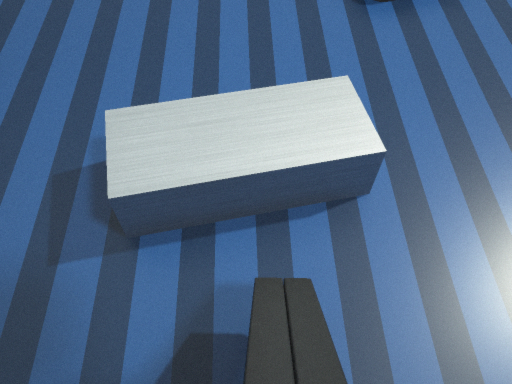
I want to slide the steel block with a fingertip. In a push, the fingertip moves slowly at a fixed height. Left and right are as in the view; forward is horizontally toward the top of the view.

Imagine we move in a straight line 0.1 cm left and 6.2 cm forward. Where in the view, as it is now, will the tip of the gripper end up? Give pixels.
(272, 112)

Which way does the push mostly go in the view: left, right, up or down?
up

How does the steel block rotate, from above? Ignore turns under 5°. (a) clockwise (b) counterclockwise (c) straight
b

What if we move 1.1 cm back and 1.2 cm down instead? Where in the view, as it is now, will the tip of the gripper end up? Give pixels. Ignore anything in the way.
(281, 354)
